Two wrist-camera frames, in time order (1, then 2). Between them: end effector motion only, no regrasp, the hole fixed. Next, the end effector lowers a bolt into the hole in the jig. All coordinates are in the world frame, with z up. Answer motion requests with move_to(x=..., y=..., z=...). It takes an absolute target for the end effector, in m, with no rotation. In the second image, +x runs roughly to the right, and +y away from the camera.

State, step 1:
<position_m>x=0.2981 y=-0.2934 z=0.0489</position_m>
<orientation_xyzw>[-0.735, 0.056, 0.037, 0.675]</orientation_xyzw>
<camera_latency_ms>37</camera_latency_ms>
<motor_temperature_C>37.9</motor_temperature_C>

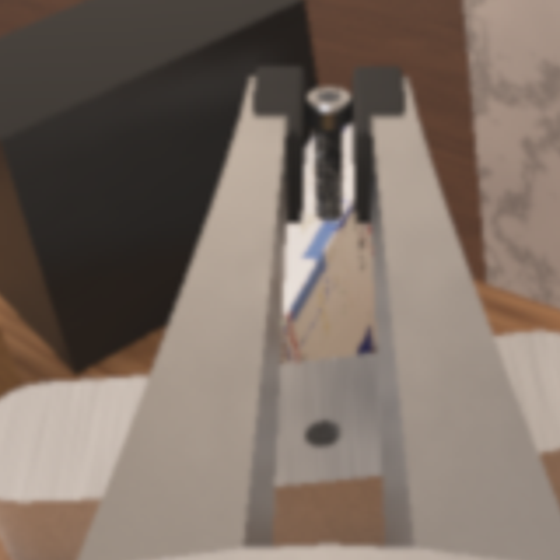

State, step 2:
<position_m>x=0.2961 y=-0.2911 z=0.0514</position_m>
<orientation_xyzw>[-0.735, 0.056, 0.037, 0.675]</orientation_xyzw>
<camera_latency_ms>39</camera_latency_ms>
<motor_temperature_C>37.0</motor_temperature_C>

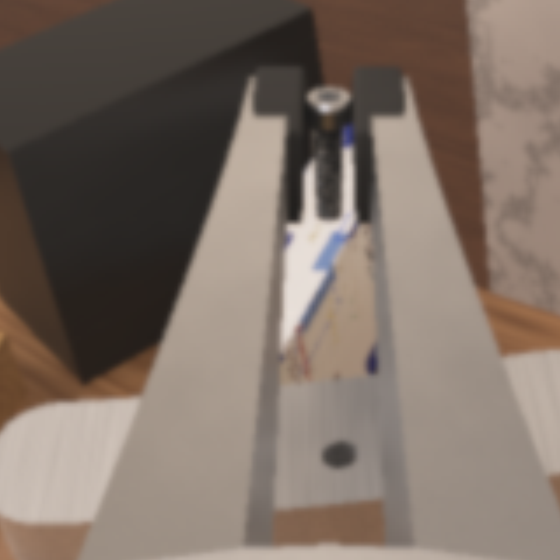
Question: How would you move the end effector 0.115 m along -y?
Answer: move_to(x=0.2961, y=-0.4061, z=0.0514)
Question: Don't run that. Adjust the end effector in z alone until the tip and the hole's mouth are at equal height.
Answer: move_to(x=0.2961, y=-0.2911, z=0.0398)
